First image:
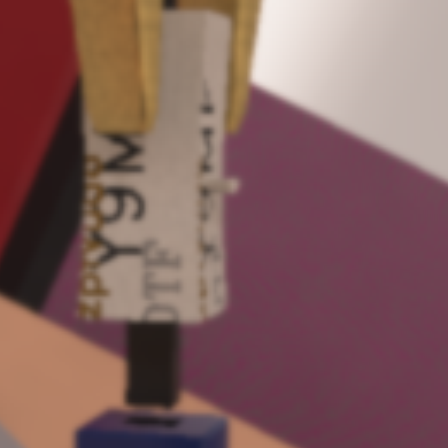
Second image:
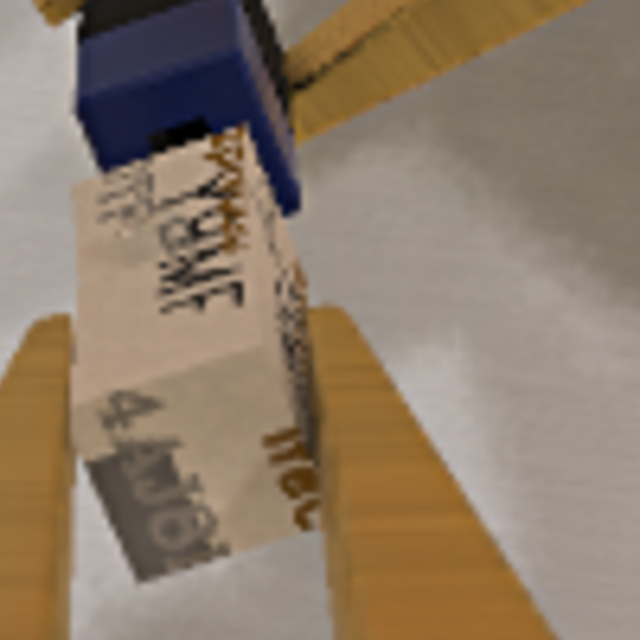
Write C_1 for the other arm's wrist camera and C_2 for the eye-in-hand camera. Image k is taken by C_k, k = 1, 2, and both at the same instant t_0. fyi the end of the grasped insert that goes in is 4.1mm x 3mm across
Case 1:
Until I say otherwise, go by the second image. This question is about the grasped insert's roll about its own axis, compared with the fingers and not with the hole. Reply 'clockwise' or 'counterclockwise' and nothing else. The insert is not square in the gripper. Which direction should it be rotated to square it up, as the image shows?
clockwise
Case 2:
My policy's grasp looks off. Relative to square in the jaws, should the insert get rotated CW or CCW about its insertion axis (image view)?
CW
